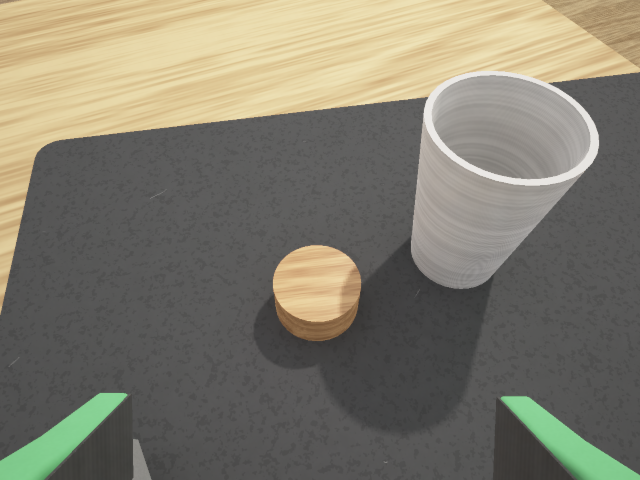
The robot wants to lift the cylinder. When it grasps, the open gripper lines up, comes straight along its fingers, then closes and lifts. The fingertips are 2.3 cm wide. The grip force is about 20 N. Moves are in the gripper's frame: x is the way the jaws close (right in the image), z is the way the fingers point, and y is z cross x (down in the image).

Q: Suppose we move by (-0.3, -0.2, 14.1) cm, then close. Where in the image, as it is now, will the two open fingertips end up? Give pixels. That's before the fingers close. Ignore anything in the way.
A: (225, 308) and (393, 310)

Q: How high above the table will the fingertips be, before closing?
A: 1.1 cm

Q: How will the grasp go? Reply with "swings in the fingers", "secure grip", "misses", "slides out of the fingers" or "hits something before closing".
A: secure grip
